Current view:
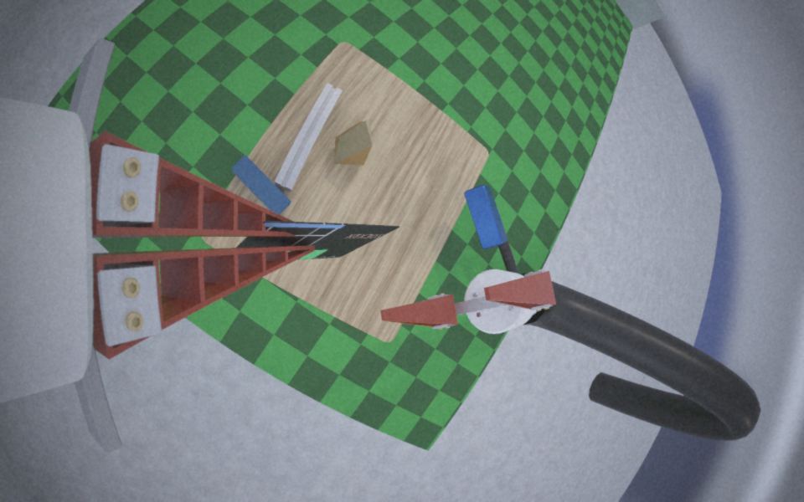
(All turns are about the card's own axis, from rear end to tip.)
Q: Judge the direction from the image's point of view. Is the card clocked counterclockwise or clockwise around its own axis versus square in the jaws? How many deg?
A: Counterclockwise, 20°
